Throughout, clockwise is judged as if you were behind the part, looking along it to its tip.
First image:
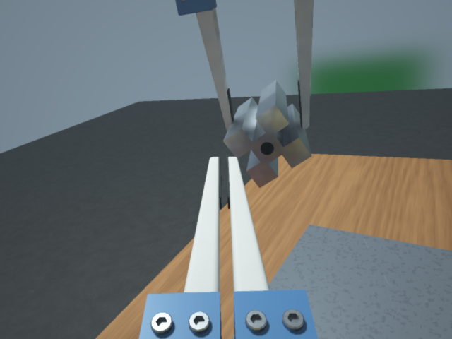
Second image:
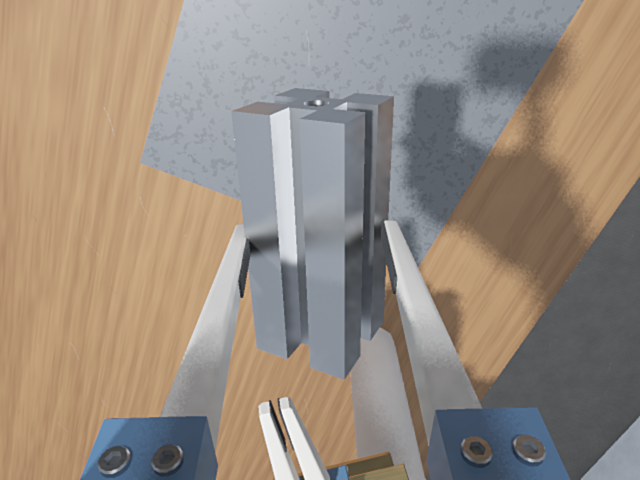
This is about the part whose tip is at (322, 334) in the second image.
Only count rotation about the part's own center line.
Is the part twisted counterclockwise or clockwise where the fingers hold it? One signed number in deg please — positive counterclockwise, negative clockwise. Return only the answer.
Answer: -29
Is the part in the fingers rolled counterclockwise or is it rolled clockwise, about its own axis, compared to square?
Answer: Clockwise
